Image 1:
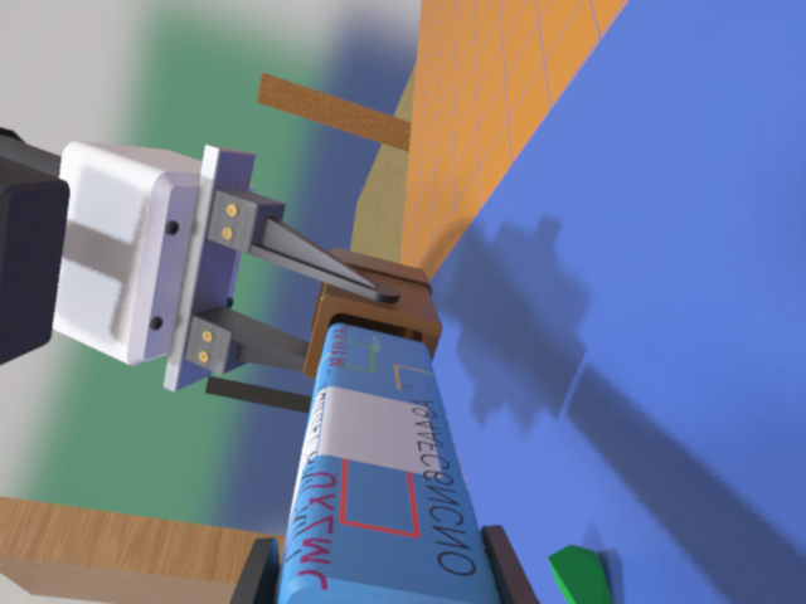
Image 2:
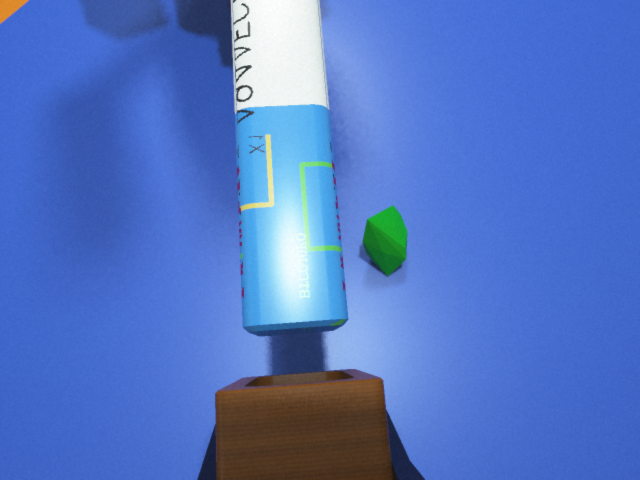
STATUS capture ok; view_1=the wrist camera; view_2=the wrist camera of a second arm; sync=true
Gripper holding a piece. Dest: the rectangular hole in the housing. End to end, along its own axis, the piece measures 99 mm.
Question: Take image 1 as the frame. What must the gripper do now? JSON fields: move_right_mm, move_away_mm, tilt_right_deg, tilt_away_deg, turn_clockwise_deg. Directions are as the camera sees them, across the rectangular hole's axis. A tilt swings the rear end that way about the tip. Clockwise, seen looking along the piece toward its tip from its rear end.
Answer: {"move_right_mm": 0.0, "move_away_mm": 0.1, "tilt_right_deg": 0, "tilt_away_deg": 0, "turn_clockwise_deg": 0}
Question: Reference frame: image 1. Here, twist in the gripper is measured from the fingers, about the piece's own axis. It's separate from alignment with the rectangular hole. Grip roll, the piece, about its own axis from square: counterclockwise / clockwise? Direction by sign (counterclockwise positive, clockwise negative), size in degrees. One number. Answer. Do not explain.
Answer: -17
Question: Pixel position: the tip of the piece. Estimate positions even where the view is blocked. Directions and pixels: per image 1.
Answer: (373, 361)
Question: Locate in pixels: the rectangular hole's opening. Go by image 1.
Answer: (372, 350)
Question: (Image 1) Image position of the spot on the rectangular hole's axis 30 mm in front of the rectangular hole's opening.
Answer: (374, 392)
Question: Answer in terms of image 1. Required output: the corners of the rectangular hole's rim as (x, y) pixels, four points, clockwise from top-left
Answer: (332, 309), (428, 333), (411, 388), (317, 367)
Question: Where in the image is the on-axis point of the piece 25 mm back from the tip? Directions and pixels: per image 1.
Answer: (374, 399)
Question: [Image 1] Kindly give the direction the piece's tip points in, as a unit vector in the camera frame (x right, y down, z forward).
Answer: [-0.07, -0.29, 0.96]
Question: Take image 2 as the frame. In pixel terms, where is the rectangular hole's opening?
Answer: (299, 377)
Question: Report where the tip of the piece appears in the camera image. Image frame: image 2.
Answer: (296, 331)
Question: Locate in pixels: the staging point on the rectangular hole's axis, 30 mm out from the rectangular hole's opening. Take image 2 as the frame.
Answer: (290, 234)
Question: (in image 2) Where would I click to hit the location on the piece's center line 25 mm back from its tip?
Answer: (289, 216)
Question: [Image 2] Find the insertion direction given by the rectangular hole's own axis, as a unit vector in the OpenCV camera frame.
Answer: [0.07, 0.97, -0.23]
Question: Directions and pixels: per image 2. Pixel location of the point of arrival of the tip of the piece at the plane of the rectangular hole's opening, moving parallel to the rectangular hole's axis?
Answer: (299, 377)
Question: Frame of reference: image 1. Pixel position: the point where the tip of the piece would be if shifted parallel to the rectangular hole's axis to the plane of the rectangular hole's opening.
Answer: (372, 350)
